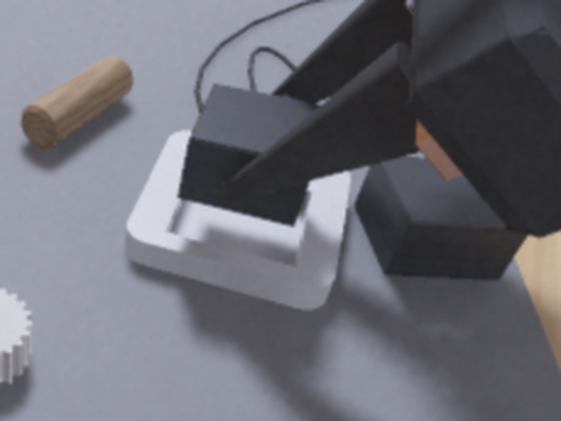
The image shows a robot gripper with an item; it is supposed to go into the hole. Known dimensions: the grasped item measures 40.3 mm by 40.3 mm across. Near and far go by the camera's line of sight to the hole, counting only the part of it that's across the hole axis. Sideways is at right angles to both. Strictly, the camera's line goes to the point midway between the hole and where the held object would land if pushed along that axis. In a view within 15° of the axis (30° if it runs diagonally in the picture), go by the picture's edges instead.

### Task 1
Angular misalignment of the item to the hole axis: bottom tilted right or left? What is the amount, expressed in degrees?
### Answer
0°

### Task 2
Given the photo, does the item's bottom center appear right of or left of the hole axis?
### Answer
Left

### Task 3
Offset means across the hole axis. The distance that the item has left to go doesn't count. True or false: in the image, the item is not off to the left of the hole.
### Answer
False

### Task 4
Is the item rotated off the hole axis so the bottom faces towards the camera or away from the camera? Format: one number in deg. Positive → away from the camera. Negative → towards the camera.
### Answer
0
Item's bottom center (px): (244, 182)
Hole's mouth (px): (241, 211)
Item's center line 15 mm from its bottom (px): (253, 147)
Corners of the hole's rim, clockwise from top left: (194, 163), (312, 191), (296, 266), (165, 231)
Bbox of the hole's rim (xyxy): [165, 163, 312, 266]
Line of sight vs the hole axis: 53°
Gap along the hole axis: 14 mm
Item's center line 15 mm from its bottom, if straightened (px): (253, 147)
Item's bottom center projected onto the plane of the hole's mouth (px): (235, 212)
